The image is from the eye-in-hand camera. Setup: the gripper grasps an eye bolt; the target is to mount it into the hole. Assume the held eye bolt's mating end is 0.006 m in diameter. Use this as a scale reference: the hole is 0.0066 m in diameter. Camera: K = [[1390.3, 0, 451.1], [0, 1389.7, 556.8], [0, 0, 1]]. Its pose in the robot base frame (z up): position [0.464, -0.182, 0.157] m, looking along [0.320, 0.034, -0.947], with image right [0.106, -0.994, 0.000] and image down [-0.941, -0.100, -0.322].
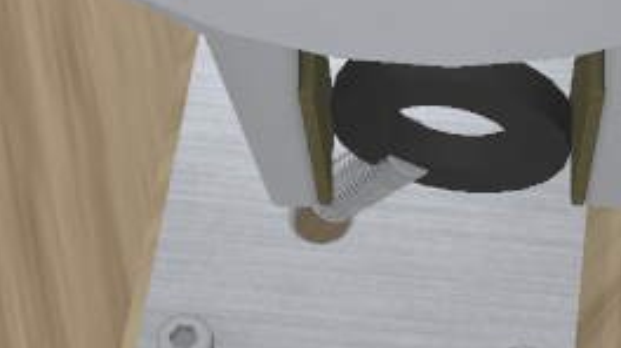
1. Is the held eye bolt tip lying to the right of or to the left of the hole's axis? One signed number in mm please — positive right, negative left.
1

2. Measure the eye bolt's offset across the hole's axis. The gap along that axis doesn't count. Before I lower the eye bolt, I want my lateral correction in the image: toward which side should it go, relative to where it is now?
The left.

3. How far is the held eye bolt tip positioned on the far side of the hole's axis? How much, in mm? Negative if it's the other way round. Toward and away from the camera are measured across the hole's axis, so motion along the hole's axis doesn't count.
-5

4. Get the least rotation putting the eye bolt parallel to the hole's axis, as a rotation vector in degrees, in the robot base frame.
[-33, 10, 0]

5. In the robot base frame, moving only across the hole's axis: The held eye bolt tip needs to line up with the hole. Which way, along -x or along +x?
+x

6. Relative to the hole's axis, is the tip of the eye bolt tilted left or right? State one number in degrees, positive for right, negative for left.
-29

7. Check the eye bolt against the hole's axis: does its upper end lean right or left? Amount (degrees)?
29 degrees right

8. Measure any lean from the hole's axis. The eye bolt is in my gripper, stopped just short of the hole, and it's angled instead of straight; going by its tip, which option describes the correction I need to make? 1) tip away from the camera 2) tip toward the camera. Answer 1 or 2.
2

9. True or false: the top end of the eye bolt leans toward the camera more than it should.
True

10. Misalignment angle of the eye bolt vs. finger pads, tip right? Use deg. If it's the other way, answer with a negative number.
-31

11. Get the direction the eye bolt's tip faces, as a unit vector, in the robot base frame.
[0.16, 0.54, -0.82]
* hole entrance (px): [321, 215]
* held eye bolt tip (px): [331, 195]
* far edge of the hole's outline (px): [317, 191]
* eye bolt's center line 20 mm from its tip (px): [425, 137]
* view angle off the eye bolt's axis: 32 degrees
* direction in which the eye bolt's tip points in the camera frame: [-0.52, 0.06, 0.85]
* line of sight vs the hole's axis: 33 degrees
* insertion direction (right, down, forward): [0.00, 0.32, 0.95]
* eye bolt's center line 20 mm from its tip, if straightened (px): [314, 74]
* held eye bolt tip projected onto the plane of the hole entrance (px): [339, 251]
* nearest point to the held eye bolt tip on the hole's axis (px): [312, 158]
